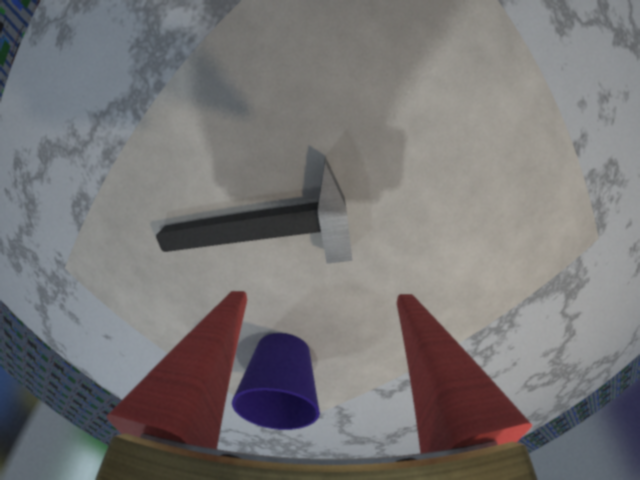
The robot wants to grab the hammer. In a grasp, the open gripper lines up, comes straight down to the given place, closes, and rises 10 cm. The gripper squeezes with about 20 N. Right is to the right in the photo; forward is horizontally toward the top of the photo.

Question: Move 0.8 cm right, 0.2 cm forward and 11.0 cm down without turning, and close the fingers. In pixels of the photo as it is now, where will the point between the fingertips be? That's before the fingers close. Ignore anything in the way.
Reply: (335, 195)

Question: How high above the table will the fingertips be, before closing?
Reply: 2.5 cm

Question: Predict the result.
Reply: The fingers miss it, and close on air.

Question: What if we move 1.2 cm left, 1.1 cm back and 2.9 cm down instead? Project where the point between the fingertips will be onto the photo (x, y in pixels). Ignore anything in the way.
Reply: (297, 279)

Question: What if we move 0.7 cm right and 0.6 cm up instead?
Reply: (338, 308)

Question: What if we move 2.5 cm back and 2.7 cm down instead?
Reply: (322, 302)

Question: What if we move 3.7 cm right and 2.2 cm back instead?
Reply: (402, 334)

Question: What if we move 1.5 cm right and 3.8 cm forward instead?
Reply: (366, 213)

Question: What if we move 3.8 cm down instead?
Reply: (322, 250)

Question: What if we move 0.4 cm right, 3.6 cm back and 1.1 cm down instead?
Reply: (330, 338)

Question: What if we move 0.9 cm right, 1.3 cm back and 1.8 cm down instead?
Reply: (341, 294)
